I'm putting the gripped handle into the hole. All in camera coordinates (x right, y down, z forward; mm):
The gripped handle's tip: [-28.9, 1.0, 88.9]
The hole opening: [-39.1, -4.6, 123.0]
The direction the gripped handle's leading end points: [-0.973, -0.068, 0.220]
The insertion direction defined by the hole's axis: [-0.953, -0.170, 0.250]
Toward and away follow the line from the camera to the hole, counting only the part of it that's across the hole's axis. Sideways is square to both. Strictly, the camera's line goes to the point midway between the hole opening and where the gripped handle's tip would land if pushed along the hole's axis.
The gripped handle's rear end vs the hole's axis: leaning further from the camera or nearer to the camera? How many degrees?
Further, 1°
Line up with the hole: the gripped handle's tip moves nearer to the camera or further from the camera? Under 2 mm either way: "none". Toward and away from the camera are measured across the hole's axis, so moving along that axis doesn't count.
Further
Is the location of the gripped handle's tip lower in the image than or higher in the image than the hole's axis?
Lower
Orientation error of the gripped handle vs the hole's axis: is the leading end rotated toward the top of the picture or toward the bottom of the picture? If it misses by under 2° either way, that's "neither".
Down
